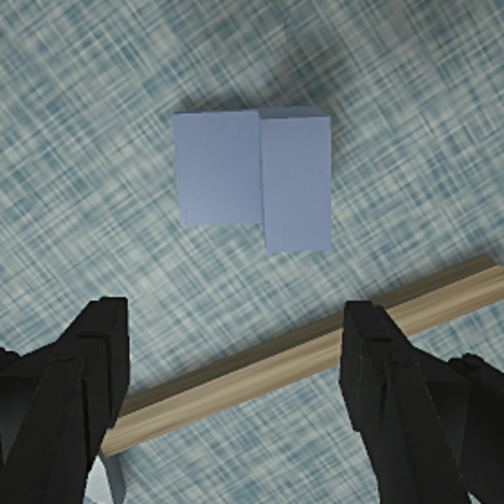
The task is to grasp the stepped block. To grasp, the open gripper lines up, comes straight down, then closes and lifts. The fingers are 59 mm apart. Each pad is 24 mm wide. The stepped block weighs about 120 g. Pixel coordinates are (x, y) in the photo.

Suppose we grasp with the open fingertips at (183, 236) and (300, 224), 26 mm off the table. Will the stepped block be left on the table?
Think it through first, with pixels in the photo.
Way in: a finger hits the stepped block at (323, 217).
Answer: Yes.
